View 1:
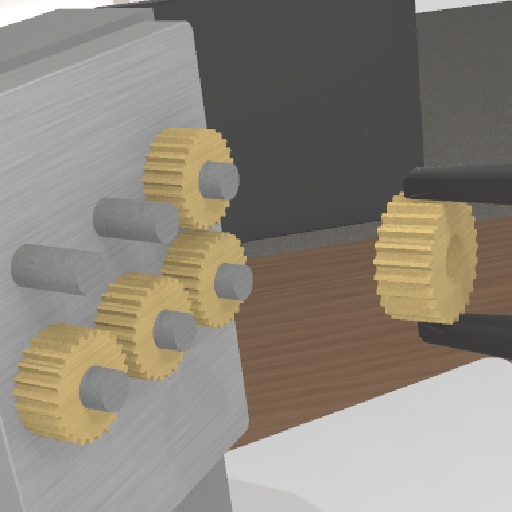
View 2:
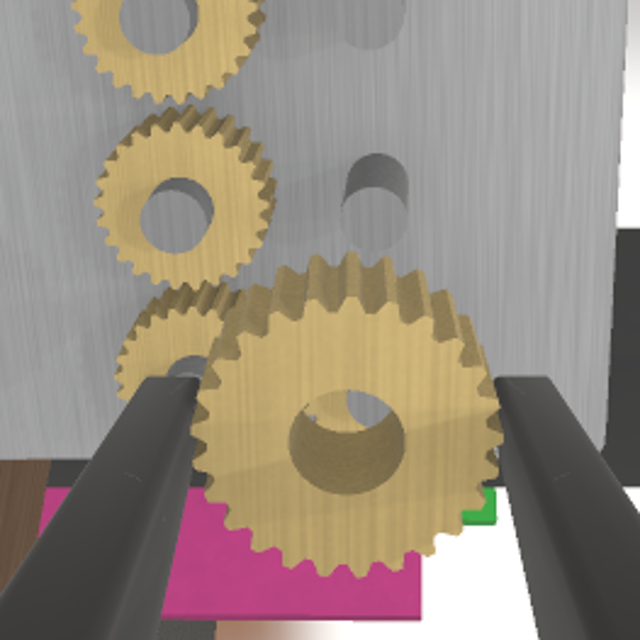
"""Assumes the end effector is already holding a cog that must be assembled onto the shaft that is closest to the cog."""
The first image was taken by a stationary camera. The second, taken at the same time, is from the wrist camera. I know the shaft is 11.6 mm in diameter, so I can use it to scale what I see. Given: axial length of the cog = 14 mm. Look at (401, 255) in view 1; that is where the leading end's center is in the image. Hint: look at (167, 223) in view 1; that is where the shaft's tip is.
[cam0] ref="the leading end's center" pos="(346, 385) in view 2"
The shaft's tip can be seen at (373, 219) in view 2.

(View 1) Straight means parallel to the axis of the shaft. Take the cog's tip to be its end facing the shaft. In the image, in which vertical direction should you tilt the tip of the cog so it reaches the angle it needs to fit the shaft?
Up

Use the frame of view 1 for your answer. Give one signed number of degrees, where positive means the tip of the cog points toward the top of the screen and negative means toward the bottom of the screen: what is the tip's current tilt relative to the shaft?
-2.1

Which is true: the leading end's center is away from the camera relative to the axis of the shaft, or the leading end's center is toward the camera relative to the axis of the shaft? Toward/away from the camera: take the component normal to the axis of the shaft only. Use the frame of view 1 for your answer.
toward

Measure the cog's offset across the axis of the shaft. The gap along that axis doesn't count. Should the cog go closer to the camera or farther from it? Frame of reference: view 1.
Farther

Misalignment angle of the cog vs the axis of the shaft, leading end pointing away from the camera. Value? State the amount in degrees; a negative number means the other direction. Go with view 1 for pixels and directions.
3.1

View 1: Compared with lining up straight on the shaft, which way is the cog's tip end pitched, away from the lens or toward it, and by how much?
Away from the lens, 3.1°
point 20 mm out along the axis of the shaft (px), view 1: (228, 229)
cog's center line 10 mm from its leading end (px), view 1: (439, 258)
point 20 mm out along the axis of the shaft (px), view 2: (369, 260)
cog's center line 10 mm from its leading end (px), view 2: (346, 425)
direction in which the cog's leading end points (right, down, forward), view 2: [0.00, -0.33, 0.95]
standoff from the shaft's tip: 72 mm
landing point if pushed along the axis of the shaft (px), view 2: (370, 194)
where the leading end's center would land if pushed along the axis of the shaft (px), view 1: (158, 231)

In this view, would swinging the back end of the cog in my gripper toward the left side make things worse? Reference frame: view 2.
No
